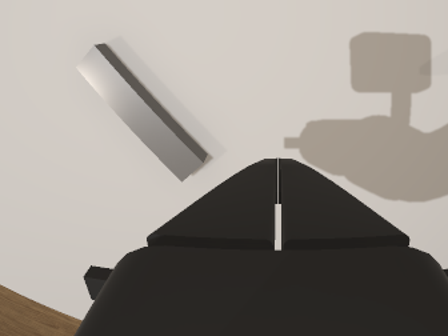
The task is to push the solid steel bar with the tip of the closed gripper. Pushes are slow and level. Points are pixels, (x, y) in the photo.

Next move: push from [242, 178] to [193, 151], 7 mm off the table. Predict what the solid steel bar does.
It slides along with almost no turn.
